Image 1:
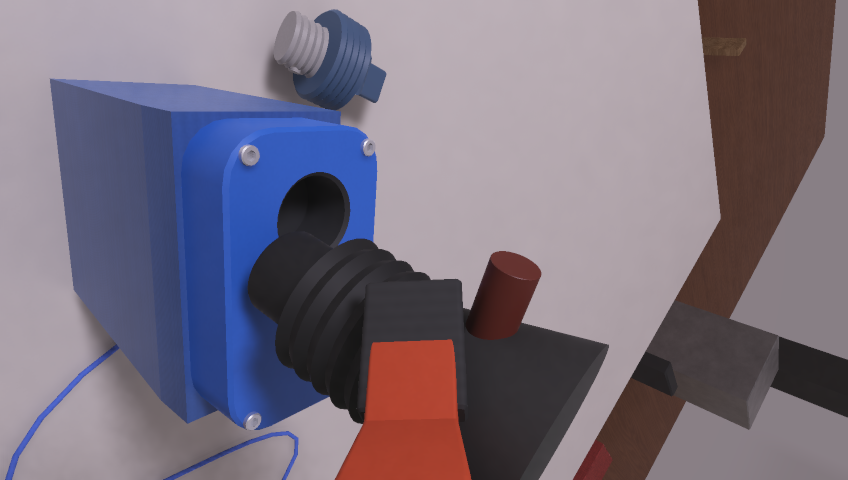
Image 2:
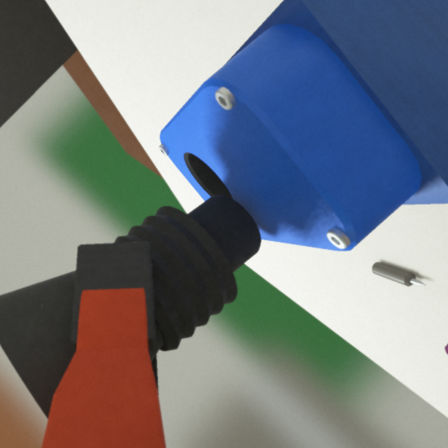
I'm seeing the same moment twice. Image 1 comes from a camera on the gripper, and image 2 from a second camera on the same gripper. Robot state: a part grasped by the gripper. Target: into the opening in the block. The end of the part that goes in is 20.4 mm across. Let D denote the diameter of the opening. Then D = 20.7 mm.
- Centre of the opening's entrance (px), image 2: [208, 181]
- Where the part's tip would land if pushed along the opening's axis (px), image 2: [246, 213]
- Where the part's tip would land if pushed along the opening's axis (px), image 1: [270, 264]
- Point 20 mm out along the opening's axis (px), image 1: [373, 237]
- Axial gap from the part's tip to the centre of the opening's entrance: 0.0046 m
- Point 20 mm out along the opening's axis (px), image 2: [159, 223]

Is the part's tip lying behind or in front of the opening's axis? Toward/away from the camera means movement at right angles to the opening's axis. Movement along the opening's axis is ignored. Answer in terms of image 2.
In front

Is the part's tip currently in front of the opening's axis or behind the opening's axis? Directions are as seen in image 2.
In front

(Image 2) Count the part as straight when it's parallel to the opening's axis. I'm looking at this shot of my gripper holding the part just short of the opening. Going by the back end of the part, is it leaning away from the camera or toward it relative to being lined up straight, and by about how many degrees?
Toward the camera, 15.2°
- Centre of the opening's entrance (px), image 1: [315, 217]
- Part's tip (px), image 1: [282, 269]
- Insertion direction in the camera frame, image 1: [-0.76, -0.25, 0.60]
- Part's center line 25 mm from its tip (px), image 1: [364, 326]
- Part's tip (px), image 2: [234, 224]

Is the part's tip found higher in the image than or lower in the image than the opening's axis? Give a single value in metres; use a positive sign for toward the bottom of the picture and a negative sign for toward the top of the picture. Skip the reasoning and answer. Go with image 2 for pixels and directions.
0.0145

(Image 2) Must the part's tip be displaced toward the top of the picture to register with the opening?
Yes
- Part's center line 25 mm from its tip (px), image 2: [168, 274]

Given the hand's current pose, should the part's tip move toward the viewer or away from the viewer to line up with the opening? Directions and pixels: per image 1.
Away

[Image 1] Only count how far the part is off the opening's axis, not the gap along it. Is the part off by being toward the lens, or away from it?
Toward the lens, 7.3 mm.
